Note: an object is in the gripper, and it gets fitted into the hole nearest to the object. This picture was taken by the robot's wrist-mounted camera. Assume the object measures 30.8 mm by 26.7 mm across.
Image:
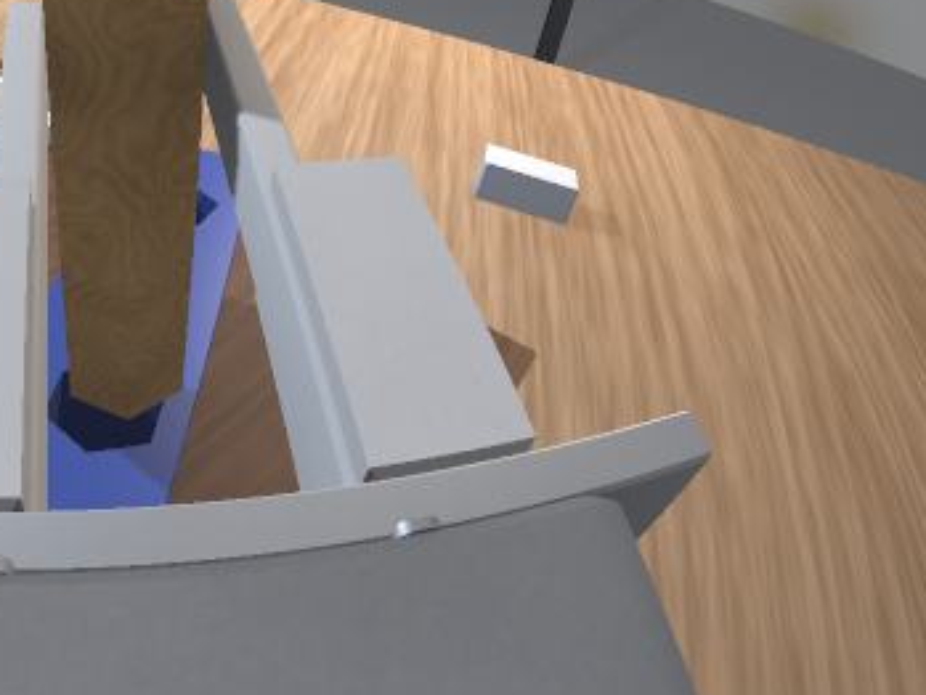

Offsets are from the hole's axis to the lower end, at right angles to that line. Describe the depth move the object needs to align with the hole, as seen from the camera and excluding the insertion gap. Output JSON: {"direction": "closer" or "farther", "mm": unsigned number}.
{"direction": "closer", "mm": 5.5}
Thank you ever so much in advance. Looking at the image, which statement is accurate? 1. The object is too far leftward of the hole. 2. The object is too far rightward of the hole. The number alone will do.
2
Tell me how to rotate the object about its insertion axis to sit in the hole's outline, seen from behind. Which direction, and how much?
Clockwise, 19 degrees
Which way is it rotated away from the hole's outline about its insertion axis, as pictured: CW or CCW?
CCW
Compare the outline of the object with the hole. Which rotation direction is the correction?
Clockwise
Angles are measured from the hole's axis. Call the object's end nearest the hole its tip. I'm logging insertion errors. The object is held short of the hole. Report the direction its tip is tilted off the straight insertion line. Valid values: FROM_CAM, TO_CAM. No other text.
FROM_CAM
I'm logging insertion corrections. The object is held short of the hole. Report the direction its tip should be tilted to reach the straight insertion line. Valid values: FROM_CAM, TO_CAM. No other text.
TO_CAM
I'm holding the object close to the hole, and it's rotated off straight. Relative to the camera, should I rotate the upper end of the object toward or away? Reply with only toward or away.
away
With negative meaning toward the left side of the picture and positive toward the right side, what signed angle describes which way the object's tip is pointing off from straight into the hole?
+6°
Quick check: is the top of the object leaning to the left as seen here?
Yes.
